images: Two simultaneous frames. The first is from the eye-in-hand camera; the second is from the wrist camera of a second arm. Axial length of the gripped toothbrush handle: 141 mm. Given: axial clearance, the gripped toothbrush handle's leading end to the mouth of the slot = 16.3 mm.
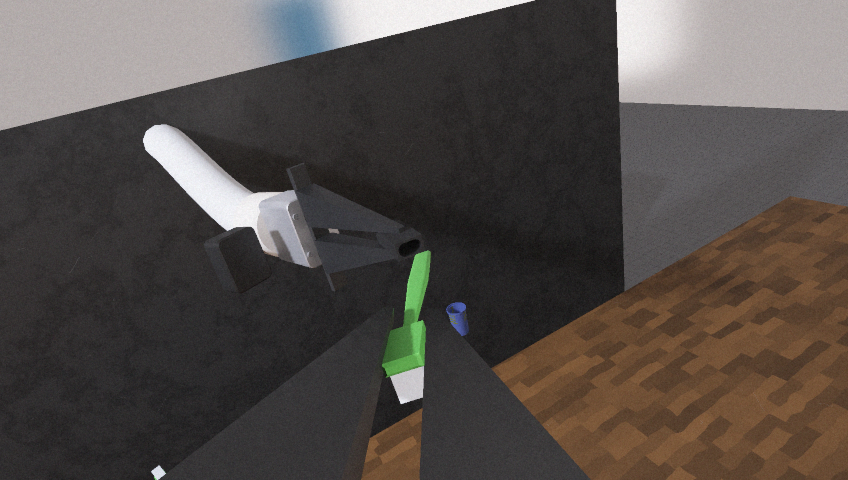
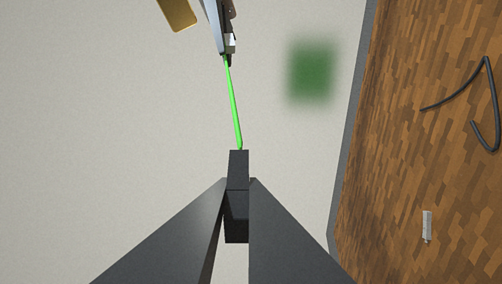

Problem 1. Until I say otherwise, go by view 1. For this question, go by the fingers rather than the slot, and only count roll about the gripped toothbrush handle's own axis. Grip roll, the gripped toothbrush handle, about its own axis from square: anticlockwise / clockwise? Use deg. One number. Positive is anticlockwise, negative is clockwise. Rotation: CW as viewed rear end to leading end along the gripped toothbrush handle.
20.6
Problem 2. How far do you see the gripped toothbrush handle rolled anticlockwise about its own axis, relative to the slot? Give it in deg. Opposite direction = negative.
2.5
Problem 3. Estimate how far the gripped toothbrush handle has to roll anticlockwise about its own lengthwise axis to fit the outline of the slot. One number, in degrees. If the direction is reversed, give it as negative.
-2.5
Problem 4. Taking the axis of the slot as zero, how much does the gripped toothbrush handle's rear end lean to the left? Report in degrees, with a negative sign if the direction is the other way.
21.1
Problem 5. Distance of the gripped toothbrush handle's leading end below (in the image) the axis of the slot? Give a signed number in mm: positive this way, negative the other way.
-0.3
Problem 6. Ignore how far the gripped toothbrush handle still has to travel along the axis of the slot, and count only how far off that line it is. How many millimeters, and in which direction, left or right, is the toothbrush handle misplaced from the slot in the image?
2.7 mm, right
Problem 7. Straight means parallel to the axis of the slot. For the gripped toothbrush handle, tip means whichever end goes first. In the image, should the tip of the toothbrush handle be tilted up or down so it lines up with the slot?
up
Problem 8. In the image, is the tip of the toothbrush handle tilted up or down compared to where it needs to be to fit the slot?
down
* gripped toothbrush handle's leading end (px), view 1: [423, 253]
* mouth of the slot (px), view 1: [410, 248]
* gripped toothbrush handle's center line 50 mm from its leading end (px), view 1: [418, 276]
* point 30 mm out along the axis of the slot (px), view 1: [426, 261]
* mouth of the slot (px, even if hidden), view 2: [239, 160]
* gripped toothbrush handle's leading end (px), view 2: [240, 149]
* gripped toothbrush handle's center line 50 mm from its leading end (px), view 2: [232, 99]
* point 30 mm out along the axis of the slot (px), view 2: [240, 135]
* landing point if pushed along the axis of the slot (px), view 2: [240, 164]
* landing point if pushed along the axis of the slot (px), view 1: [414, 247]
